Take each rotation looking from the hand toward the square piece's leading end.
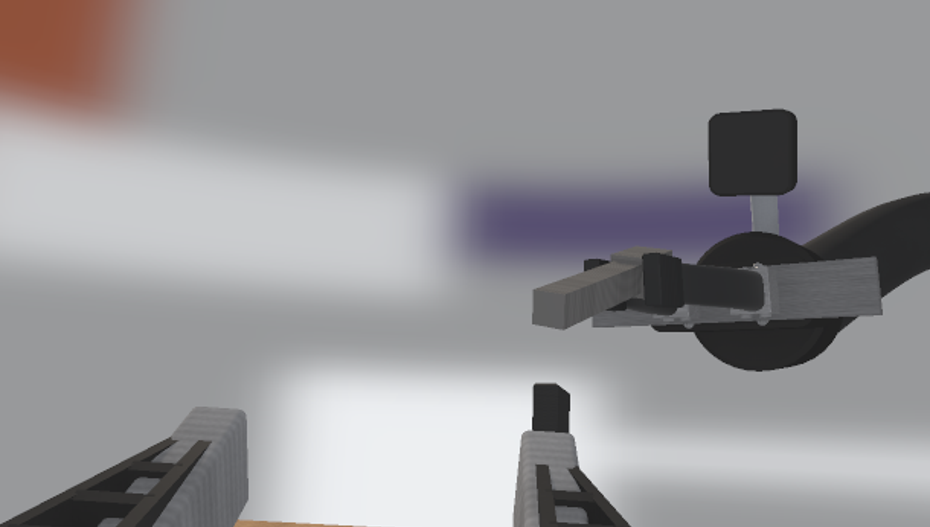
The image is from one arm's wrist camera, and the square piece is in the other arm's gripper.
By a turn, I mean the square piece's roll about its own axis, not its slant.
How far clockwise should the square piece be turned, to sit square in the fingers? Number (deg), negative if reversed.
12

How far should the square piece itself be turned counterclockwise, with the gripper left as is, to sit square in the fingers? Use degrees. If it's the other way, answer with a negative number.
-12
